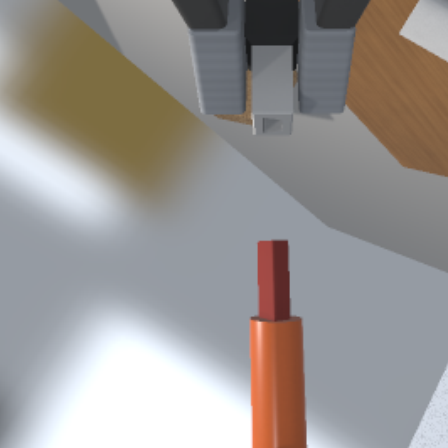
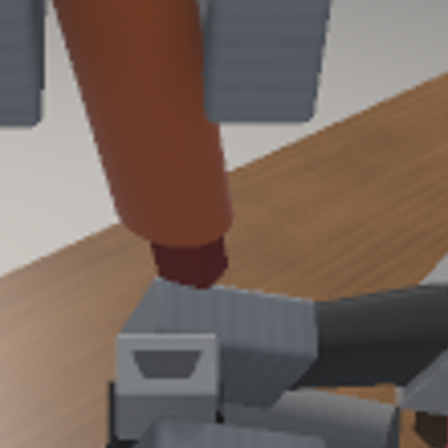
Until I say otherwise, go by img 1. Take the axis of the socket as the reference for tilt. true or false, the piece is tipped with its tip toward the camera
true
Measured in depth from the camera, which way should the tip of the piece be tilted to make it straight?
Away from the camera
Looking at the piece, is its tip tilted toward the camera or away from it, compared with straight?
toward
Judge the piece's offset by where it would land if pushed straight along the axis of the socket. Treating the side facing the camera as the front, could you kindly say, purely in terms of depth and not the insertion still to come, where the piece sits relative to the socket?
In front of it
